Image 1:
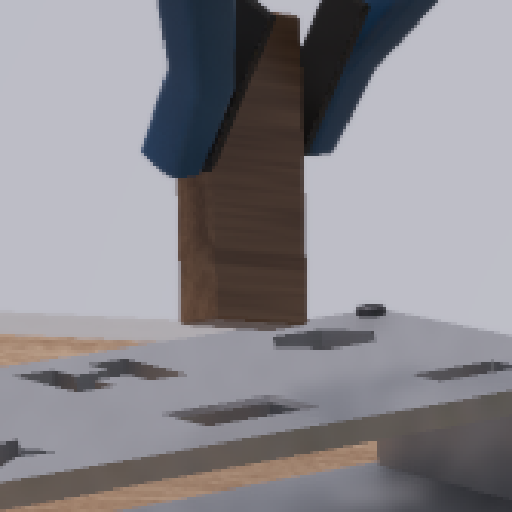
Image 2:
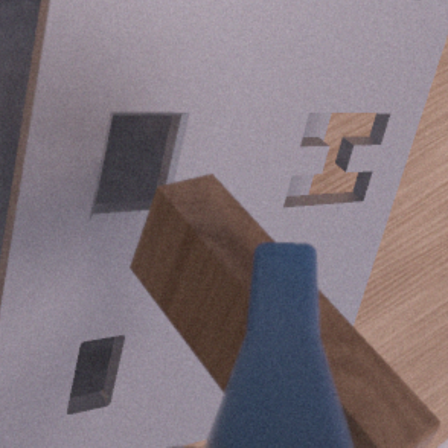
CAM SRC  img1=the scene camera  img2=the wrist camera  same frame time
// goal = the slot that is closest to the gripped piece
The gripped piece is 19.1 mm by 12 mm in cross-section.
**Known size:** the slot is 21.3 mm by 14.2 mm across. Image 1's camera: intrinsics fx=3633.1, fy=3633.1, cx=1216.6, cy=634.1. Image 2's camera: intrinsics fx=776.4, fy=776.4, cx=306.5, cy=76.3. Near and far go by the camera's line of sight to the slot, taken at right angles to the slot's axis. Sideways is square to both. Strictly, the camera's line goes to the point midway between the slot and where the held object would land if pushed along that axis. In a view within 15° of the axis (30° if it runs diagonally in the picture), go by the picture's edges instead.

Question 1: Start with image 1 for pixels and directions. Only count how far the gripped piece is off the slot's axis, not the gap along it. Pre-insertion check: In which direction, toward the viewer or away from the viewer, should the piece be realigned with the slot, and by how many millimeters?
Toward the viewer, 1 mm
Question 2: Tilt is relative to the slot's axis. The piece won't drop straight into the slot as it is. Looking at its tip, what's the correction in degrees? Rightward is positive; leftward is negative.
+3°
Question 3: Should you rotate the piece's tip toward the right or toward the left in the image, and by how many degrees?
Toward the right, 3°
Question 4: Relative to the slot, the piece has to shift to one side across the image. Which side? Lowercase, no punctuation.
left
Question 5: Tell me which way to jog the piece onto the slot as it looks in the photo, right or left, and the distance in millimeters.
Left, 2 millimeters
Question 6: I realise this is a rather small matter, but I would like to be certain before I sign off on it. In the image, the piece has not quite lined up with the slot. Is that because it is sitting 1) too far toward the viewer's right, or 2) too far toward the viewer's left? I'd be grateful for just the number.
1
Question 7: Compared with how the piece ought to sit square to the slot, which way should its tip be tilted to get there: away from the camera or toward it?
Away from the camera
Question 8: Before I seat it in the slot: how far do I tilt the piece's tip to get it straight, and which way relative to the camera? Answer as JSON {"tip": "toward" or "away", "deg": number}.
{"tip": "away", "deg": 17}
